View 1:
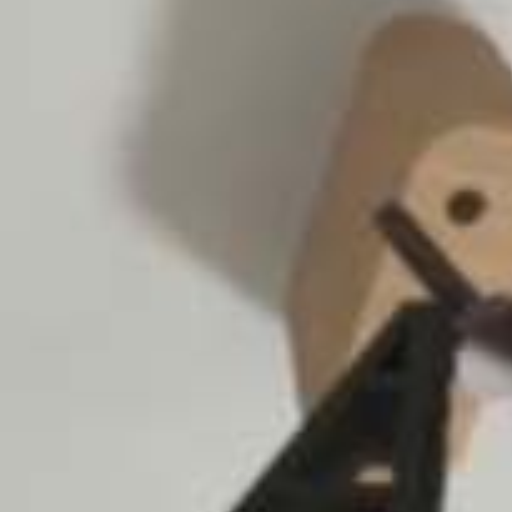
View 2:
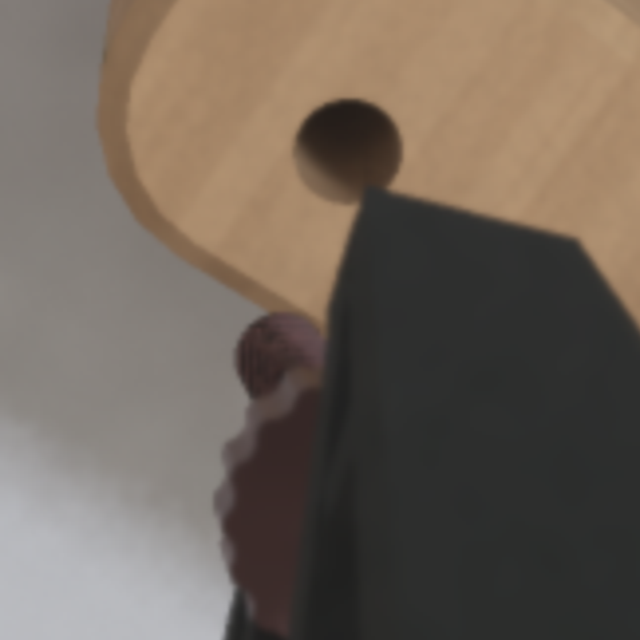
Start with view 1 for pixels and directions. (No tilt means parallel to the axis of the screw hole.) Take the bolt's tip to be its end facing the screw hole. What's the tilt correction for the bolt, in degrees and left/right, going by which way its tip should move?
11° right
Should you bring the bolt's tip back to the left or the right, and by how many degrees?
The right, 11°
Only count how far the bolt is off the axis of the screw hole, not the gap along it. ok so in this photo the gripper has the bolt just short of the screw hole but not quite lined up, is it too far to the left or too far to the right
too far to the left
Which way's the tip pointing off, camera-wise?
Toward the camera.
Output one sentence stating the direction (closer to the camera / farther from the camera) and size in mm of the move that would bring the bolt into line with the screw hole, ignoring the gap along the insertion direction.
Move it 4.2 mm farther from the camera.
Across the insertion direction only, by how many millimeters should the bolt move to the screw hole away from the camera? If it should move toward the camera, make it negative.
+4.2 mm
